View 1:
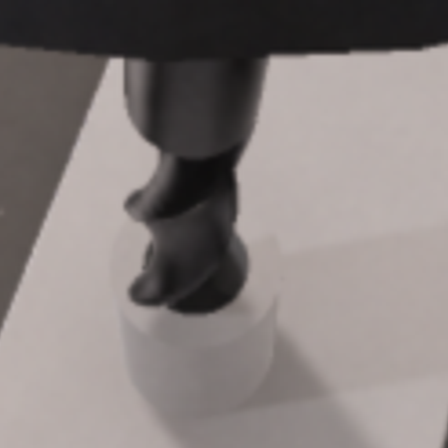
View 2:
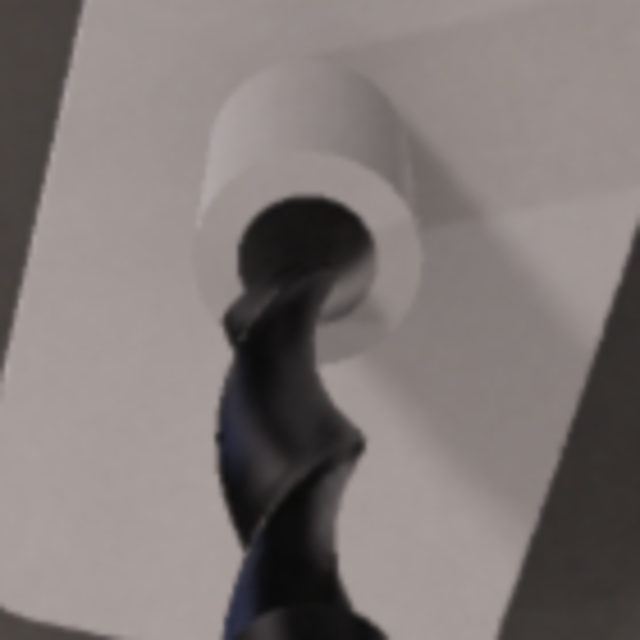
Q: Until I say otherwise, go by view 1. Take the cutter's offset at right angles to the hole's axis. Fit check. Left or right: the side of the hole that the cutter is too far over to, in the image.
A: Left
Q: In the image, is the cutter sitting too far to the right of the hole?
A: No
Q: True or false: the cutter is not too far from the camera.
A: True
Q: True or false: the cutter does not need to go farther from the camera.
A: False
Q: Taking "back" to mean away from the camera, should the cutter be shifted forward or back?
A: back
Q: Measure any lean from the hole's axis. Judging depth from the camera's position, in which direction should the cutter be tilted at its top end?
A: Away from the camera's position
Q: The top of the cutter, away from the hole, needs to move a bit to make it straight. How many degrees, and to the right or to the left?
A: 2.7° to the left
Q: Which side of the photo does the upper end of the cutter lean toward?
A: The right.
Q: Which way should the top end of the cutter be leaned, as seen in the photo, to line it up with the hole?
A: Left
